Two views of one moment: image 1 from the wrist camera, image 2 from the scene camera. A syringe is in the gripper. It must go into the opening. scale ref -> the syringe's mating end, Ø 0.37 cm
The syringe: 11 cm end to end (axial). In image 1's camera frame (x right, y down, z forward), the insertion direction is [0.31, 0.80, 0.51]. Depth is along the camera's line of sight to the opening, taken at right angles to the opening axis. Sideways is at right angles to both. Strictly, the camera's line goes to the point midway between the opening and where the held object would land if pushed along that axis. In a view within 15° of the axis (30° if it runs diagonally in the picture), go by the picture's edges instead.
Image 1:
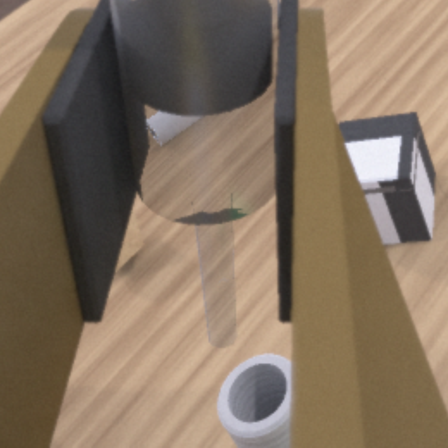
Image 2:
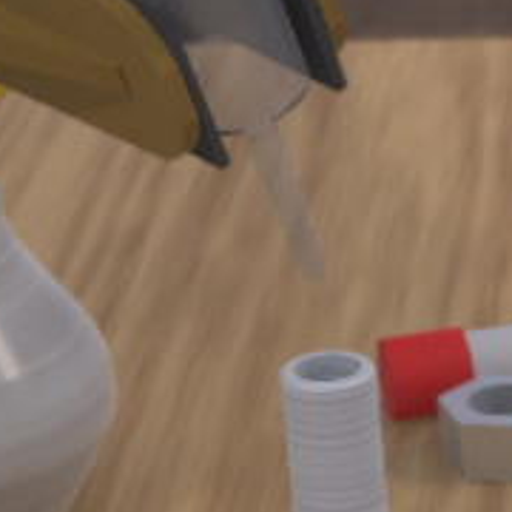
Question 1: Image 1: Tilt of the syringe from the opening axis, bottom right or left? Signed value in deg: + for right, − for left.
-17
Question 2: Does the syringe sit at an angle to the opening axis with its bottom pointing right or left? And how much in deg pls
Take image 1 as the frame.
Left, 17°
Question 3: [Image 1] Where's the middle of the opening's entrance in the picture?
[257, 392]
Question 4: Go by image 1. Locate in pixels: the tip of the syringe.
[222, 336]
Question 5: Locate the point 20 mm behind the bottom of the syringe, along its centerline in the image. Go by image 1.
[211, 189]
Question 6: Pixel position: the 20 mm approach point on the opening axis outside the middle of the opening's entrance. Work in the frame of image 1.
[188, 277]
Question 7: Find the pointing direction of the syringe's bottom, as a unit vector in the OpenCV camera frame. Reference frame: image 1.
[0.00, 0.87, 0.49]
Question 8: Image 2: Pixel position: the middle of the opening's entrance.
[327, 367]
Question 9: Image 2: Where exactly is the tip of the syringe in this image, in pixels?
[316, 271]
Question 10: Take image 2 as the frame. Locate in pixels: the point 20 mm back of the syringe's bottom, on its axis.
[252, 112]
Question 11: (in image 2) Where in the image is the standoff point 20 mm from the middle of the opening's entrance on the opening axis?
[309, 187]
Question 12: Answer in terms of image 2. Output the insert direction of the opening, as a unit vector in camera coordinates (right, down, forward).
[0.02, 0.89, 0.46]
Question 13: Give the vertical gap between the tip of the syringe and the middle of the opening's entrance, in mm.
10.7 mm
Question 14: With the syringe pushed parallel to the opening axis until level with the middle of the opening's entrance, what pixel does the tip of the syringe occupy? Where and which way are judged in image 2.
[325, 367]
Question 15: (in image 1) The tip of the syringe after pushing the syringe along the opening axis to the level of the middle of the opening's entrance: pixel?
[257, 394]
